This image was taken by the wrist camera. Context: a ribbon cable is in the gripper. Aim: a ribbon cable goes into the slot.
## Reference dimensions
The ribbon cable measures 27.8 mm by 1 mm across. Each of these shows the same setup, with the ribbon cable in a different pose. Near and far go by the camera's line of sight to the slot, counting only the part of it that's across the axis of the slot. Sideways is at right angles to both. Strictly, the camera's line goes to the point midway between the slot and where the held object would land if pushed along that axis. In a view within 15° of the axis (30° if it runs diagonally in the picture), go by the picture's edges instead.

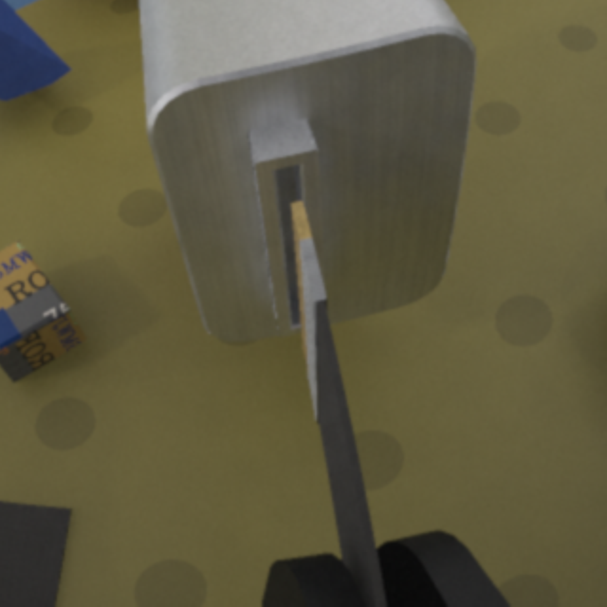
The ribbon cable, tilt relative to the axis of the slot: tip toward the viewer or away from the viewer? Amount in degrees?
0 degrees
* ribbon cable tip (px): (303, 285)
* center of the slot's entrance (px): (296, 260)

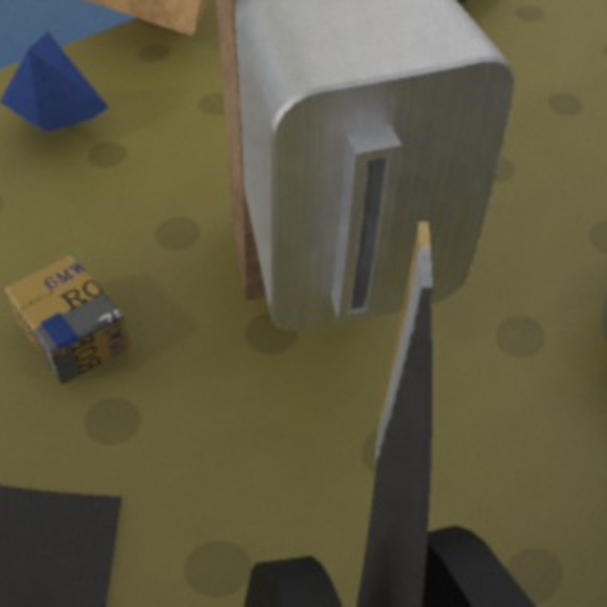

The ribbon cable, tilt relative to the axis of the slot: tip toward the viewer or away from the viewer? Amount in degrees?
17 degrees away
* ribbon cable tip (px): (403, 323)
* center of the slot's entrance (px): (368, 244)

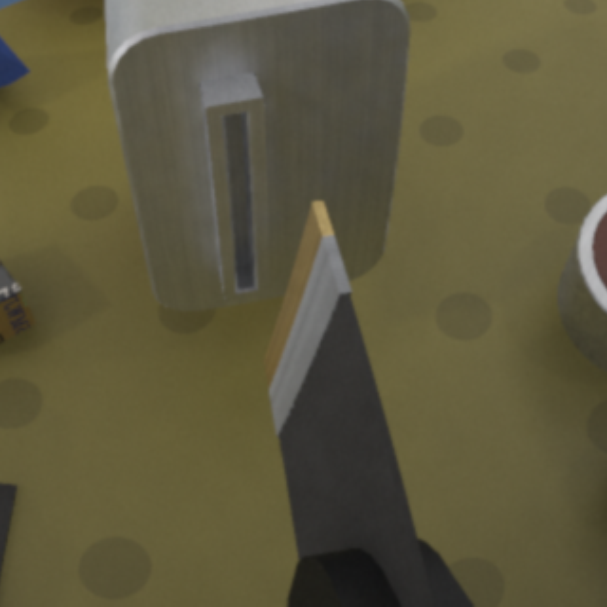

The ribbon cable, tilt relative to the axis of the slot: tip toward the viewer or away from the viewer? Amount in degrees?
0 degrees
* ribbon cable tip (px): (290, 293)
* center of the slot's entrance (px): (242, 215)
